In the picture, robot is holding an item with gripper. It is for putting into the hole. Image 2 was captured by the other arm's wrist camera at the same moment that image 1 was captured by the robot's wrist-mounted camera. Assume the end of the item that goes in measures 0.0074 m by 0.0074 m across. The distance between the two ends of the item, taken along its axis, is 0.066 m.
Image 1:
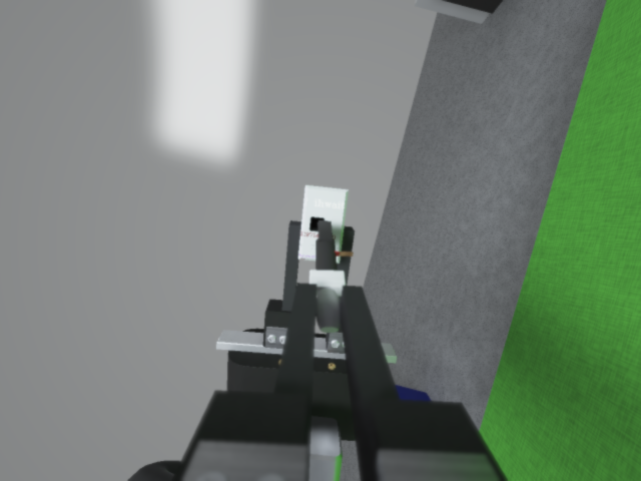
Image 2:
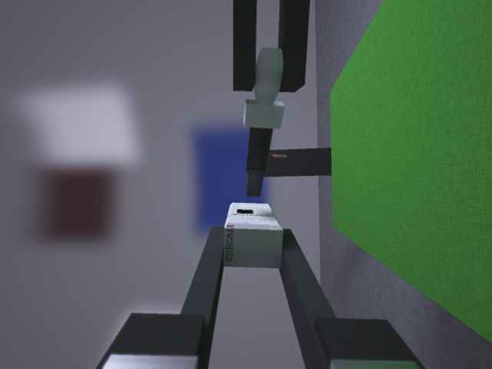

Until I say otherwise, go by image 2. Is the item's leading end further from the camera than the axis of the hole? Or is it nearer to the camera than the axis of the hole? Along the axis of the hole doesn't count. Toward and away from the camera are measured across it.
Further
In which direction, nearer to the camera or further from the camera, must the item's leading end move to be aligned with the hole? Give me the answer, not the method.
Nearer
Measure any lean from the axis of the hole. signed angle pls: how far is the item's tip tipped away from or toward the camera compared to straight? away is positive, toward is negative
+29.5°
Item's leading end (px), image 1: (324, 225)
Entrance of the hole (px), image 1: (317, 224)
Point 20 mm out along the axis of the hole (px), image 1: (317, 229)
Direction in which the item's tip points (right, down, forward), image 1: [-0.02, -0.65, 0.76]
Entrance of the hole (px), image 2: (245, 211)
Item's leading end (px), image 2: (253, 192)
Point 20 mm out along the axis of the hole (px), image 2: (246, 174)
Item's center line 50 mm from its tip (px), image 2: (265, 96)
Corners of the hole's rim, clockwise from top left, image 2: (237, 209), (252, 209), (253, 213), (237, 213)
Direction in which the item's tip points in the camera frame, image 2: [-0.08, 0.79, 0.60]
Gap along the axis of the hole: 10.5 mm
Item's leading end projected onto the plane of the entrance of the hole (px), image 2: (252, 211)
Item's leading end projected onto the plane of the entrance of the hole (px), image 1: (323, 223)
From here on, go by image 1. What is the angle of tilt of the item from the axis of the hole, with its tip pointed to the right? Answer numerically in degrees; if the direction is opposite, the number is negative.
+0.7
